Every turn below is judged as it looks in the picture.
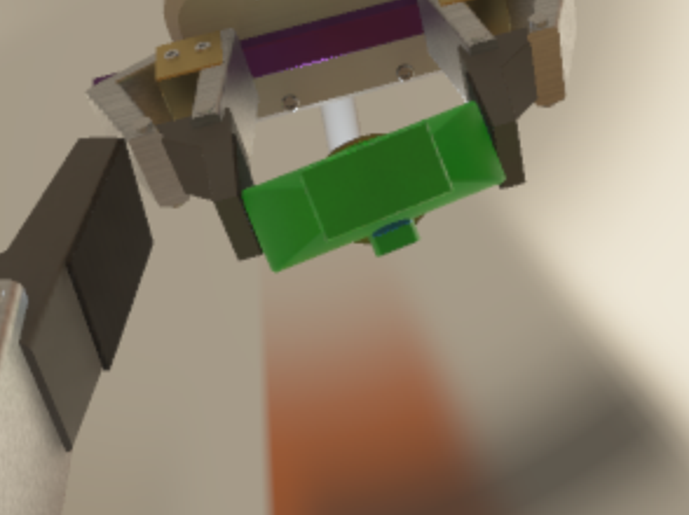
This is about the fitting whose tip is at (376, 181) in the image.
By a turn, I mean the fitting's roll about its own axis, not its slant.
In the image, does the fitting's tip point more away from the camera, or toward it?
Toward

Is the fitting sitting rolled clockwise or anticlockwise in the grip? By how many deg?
Anticlockwise, 7 degrees
